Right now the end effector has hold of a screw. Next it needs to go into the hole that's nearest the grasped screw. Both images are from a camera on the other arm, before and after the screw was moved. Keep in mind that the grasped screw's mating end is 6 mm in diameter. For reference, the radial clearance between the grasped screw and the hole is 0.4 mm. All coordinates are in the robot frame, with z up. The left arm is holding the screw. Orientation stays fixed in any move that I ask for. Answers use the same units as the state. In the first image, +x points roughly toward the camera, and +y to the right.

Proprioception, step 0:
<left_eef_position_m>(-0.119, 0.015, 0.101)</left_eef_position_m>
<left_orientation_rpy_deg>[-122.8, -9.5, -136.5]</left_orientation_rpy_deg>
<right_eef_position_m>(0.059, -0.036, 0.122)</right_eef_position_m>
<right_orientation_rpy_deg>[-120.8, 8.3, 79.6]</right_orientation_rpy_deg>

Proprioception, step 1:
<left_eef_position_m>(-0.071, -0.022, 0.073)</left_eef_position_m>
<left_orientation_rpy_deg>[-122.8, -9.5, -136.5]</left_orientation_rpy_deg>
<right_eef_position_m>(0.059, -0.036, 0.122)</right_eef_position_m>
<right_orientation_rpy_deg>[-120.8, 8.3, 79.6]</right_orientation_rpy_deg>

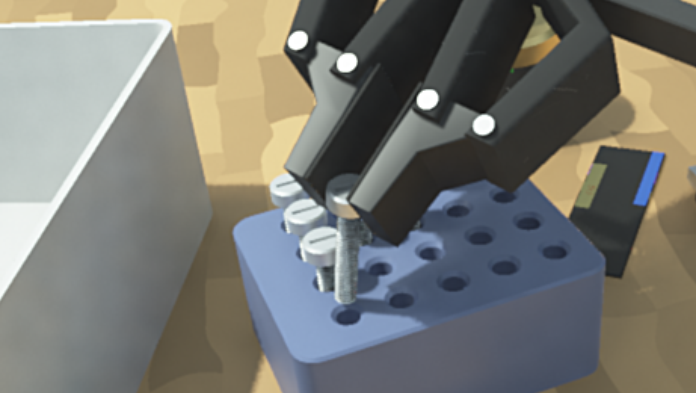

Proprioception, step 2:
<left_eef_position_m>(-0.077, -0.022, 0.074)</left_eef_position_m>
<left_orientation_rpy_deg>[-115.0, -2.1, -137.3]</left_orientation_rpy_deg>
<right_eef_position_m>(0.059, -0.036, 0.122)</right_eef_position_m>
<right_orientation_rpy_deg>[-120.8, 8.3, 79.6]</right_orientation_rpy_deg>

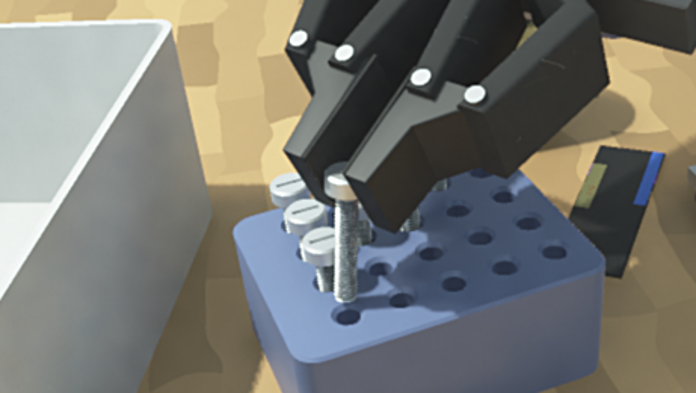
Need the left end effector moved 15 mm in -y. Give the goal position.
(-0.077, -0.037, 0.074)
